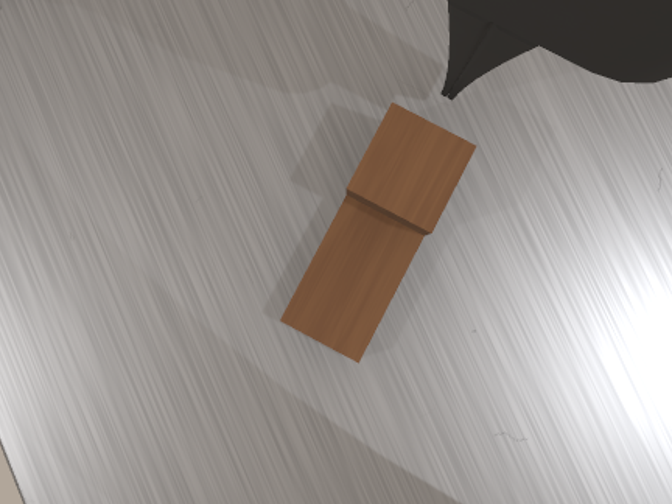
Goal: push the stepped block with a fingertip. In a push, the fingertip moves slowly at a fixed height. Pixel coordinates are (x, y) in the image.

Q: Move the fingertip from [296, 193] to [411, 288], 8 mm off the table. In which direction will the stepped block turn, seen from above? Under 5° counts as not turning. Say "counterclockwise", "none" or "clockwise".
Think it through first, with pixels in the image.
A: In the image, it goes mostly right.
The center of mass is at [387, 211].
The push's line passes below the center of mass.
Pushing right, below the center of mass, turns it counterclockwise.
Answer: counterclockwise
